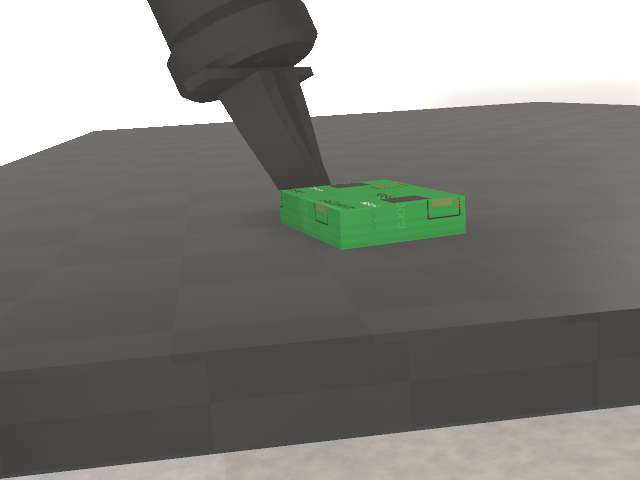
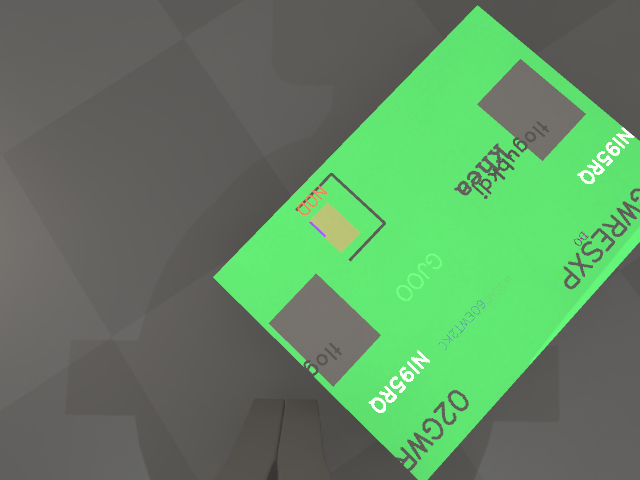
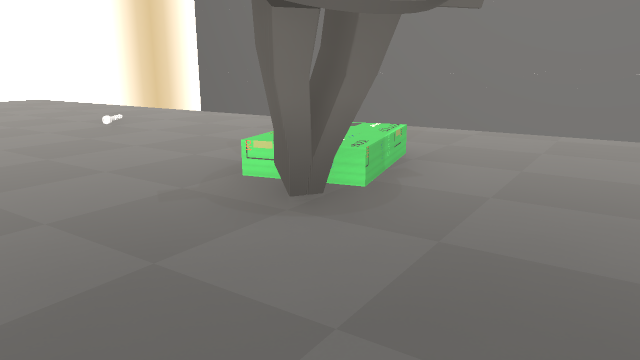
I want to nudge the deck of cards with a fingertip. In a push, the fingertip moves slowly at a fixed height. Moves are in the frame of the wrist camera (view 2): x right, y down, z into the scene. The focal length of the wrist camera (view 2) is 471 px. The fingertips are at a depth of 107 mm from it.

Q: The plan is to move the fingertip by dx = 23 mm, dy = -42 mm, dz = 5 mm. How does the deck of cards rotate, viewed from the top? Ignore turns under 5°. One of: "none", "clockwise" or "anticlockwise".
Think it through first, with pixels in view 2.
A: The push goes from (286, 442) to (384, 254).
In view 2, it goes mostly up.
The center of mass is at (442, 235).
The push's line passes left of the center of mass.
Pushing up, left of the center of mass, turns it clockwise.
Answer: clockwise
